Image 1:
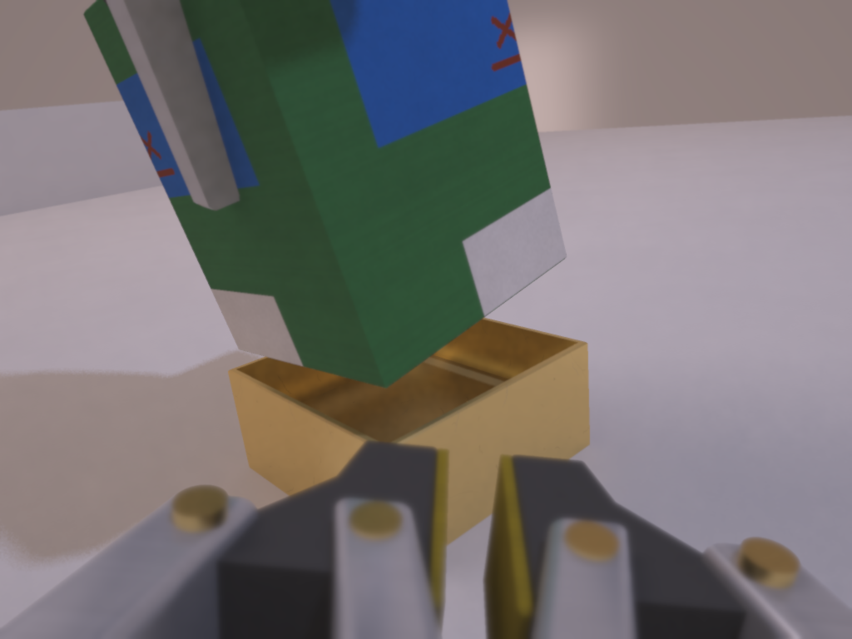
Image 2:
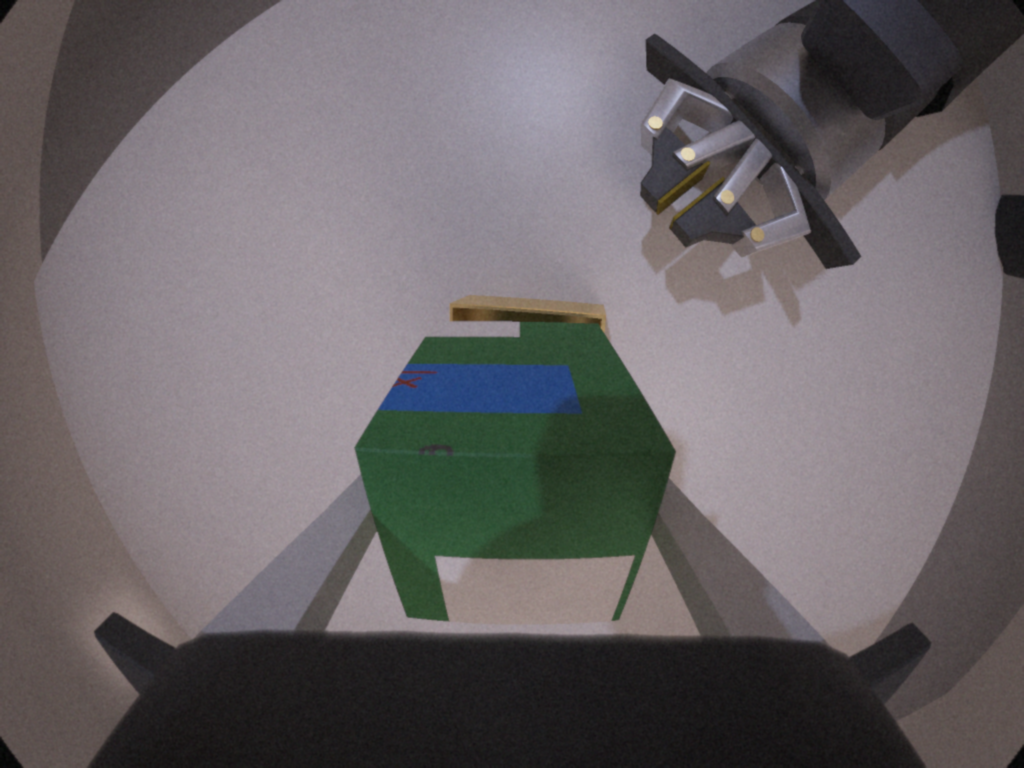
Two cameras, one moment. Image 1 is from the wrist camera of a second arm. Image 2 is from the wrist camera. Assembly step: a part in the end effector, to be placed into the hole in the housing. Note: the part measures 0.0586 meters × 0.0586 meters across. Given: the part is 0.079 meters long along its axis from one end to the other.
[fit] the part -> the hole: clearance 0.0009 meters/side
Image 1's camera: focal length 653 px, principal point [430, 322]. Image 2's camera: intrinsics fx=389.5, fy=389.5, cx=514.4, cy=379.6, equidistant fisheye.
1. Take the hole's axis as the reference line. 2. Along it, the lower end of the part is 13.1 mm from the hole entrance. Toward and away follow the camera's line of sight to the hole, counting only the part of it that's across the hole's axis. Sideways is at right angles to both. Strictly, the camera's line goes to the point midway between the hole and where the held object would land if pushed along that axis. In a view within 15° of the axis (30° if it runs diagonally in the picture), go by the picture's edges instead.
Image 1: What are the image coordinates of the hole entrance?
[404, 356]
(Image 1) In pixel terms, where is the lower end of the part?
[398, 306]
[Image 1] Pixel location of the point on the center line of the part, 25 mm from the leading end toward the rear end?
[363, 207]
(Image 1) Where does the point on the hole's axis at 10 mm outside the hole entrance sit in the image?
[399, 318]
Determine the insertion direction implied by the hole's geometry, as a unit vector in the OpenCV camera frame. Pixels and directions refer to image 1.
[0.10, 0.94, 0.33]
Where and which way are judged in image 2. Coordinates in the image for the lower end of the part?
[515, 394]
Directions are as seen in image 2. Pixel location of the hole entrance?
[521, 383]
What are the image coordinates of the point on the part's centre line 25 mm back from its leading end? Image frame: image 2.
[515, 429]
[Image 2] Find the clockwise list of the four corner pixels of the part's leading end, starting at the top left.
[435, 321], [597, 323], [583, 456], [446, 454]
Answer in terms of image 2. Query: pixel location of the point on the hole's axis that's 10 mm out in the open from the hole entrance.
[517, 392]
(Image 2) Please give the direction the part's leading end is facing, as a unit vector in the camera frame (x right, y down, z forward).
[0.01, -0.42, 0.91]
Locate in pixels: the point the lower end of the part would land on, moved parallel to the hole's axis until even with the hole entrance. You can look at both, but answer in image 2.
[521, 383]
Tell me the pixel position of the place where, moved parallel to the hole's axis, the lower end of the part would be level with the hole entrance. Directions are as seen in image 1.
[404, 356]
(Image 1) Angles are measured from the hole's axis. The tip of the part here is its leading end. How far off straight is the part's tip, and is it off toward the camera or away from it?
2°, away from the camera
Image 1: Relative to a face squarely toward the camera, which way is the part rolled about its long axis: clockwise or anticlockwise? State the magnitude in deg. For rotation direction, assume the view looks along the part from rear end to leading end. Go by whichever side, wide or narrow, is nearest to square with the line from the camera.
anticlockwise, 35 degrees
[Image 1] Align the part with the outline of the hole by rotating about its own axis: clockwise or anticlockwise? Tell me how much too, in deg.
clockwise, 1 degree
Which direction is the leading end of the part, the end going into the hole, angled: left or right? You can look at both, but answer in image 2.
left
